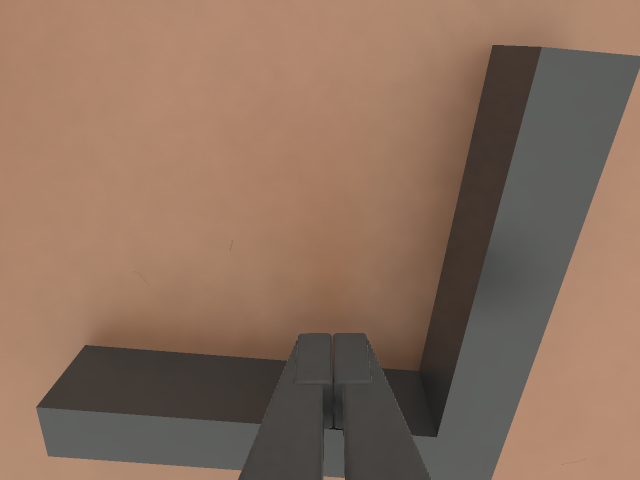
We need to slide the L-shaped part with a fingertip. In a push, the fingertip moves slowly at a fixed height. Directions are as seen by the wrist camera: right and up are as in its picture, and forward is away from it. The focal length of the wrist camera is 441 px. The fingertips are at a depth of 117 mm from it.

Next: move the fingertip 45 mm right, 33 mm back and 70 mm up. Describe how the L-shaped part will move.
It slides, and turns clockwise by about 10° (seen from above).
